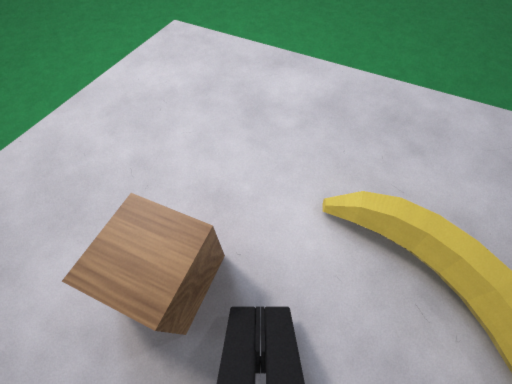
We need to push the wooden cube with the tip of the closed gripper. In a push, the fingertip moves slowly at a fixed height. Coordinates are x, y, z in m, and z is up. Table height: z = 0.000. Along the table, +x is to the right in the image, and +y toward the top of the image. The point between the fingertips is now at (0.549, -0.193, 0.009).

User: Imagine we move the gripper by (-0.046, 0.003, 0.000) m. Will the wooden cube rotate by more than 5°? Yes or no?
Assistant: Yes

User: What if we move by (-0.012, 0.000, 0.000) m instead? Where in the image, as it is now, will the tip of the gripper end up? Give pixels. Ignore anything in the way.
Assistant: (237, 315)
